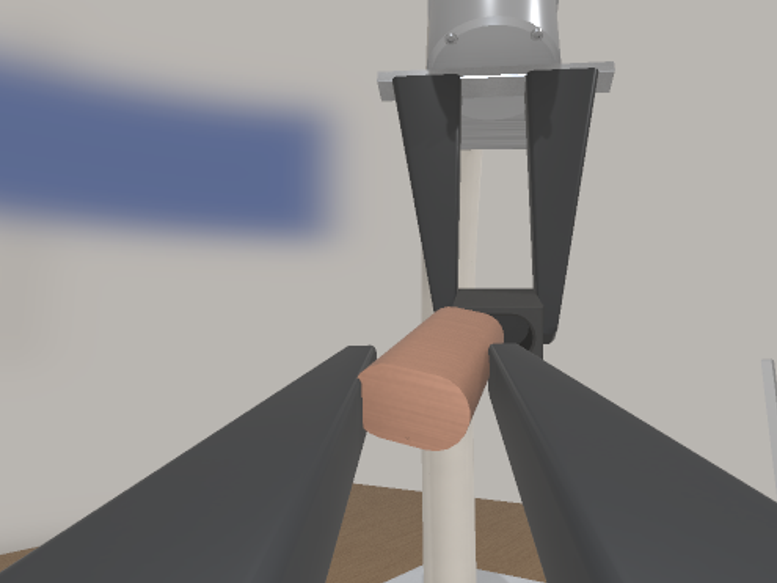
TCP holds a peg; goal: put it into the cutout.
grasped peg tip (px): (465, 333)
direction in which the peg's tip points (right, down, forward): [0.23, -0.12, 0.97]
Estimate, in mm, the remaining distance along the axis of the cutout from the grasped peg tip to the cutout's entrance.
Hard to tell from nearly end-on: probably 16 to 34 mm. A side view would help.
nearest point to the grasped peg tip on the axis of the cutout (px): (499, 355)
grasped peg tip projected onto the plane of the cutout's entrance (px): (467, 318)
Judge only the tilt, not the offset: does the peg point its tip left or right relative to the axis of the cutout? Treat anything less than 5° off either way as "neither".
right
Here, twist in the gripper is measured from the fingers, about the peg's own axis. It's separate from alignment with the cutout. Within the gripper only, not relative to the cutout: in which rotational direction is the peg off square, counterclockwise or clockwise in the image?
Clockwise
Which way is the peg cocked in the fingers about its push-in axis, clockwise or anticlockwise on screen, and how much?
clockwise, 10.8°
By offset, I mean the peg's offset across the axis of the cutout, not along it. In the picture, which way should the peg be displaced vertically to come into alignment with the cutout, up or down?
Down
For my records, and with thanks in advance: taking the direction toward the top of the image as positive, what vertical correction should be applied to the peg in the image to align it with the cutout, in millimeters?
-5.7 mm
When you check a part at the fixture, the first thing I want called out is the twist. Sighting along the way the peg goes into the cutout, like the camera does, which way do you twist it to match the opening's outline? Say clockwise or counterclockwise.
counterclockwise
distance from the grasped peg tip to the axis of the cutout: 10.7 mm
